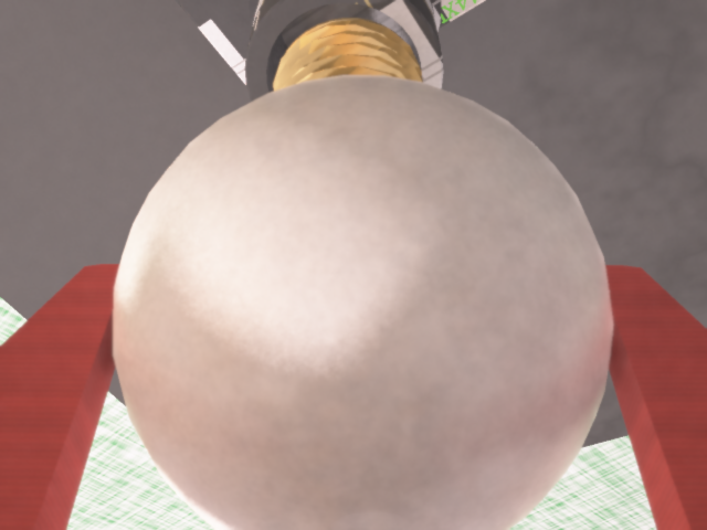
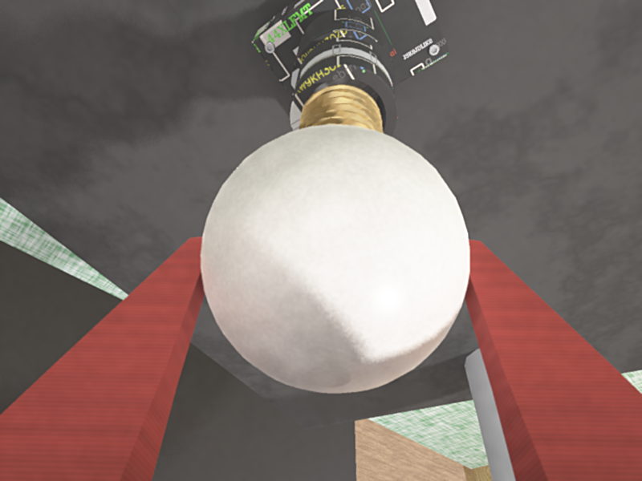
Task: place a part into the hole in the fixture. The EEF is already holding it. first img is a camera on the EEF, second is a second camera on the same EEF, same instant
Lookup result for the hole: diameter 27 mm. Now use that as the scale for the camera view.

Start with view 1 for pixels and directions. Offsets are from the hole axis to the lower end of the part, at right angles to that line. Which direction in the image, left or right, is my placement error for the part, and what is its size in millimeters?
Right, 1 mm

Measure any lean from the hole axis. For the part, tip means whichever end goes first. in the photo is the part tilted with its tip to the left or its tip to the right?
left

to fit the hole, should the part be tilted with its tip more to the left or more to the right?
right

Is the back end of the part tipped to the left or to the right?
right

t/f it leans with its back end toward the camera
true

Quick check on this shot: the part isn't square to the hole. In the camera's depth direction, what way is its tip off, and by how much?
Away from the camera, 2°
